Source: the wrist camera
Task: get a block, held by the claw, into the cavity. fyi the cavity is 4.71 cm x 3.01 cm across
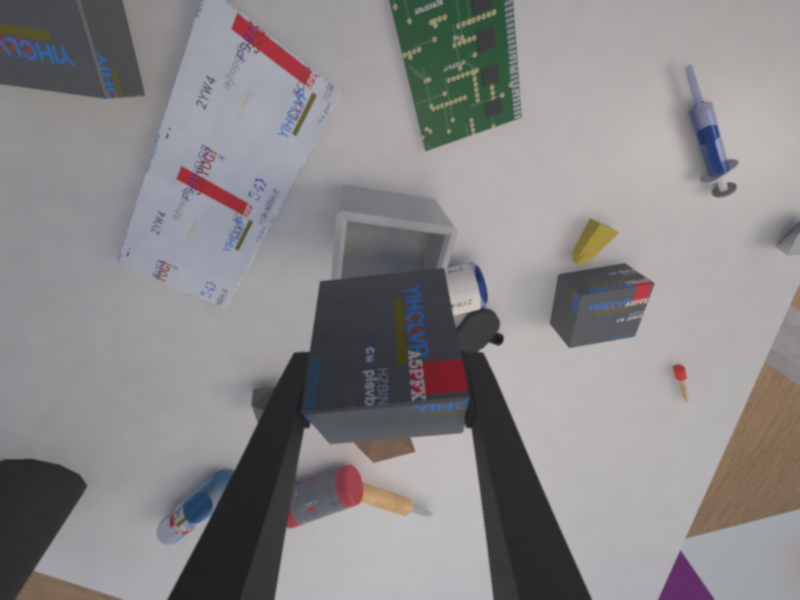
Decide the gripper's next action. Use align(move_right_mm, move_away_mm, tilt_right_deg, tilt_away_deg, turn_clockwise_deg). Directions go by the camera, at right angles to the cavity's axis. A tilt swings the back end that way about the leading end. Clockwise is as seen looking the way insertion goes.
align(5.6, 1.3, 6, -16, 18)
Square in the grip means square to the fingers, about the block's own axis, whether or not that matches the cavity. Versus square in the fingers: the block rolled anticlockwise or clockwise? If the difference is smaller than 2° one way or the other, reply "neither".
anticlockwise
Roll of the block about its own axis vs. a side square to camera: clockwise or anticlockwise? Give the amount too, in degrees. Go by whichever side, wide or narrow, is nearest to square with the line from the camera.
anticlockwise, 6.3°
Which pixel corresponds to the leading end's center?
(386, 297)
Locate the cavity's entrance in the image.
(392, 258)
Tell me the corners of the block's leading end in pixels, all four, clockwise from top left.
(322, 280), (441, 268), (441, 312), (340, 322)
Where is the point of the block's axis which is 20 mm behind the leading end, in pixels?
(387, 340)
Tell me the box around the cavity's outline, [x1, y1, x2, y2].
[340, 222, 446, 289]
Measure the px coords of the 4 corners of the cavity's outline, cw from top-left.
(346, 222), (446, 236), (431, 289), (340, 280)
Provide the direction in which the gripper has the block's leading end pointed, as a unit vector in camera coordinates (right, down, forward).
[-0.05, -0.77, 0.64]
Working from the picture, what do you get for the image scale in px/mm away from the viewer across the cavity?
1.8
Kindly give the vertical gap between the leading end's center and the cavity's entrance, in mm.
34.9 mm
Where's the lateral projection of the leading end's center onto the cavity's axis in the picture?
(400, 298)
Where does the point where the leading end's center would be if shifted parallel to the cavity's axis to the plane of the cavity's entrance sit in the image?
(380, 258)
